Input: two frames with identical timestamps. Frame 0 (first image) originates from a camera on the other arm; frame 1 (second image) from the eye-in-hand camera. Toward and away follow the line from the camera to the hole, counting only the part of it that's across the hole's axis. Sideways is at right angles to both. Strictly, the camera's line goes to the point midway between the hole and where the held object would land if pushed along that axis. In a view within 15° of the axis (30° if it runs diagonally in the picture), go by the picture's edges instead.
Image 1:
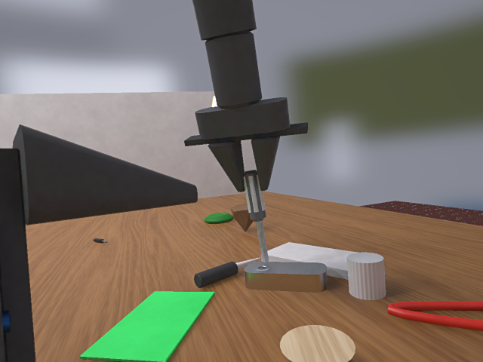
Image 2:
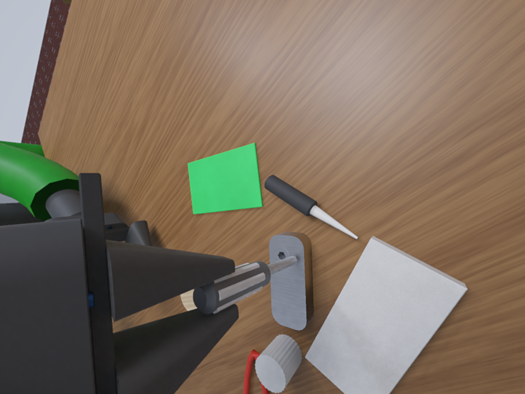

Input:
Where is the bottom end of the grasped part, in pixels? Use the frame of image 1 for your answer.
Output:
(265,261)

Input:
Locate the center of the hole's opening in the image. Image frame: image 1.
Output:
(262,267)

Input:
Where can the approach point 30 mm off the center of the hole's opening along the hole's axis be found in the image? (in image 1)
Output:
(259,236)

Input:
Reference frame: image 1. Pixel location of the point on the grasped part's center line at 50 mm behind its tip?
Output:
(257,212)

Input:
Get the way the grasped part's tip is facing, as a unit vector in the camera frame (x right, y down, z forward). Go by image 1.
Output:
[0.17, 0.98, 0.06]

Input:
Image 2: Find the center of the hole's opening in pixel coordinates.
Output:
(281,256)

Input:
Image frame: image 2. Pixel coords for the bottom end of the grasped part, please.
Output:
(293,259)

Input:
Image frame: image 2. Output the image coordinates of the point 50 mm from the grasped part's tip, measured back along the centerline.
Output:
(255,275)

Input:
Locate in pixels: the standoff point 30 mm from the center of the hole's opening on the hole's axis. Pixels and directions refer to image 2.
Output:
(261,266)

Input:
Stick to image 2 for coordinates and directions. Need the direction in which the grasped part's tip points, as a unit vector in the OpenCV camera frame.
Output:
[0.58, 0.03, 0.81]

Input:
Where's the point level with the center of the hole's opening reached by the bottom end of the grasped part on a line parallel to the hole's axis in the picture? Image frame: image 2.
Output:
(294,259)

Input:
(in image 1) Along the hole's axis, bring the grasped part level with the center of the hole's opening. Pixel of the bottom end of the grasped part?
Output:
(266,263)

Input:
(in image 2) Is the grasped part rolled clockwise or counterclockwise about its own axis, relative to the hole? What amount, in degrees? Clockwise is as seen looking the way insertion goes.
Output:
Unclear from this view: probably between 23° clockwise and 12° counterclockwise. A closer look or another angle would help.

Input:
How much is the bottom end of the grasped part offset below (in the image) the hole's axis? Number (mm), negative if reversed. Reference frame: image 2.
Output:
+7.3

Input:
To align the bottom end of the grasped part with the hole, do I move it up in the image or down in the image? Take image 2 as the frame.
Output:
Up

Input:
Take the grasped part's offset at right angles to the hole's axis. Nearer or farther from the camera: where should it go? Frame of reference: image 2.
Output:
farther

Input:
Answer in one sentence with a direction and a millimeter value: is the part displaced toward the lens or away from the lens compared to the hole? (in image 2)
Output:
It is displaced 9.7 mm toward the lens.

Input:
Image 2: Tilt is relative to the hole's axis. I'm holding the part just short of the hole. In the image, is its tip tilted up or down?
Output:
Down

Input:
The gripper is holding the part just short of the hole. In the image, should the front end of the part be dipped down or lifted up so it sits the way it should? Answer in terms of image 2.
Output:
up
